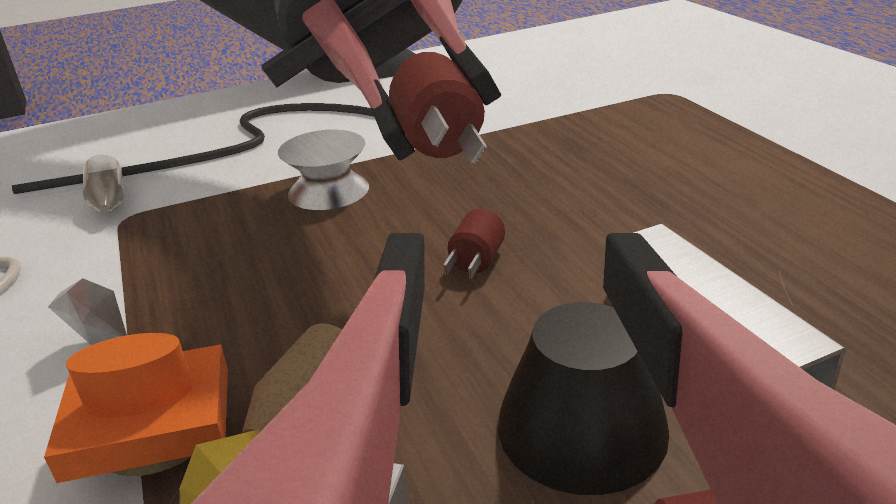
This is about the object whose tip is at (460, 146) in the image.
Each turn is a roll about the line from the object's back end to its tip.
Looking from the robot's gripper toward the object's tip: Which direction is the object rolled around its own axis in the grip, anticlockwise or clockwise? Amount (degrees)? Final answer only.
Clockwise, 29 degrees

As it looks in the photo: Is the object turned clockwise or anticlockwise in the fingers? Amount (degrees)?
Anticlockwise, 29 degrees

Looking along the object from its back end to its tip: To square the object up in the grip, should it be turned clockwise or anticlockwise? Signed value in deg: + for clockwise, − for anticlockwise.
-29

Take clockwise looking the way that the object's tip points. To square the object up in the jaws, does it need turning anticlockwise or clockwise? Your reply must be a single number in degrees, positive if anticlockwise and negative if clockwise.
+29
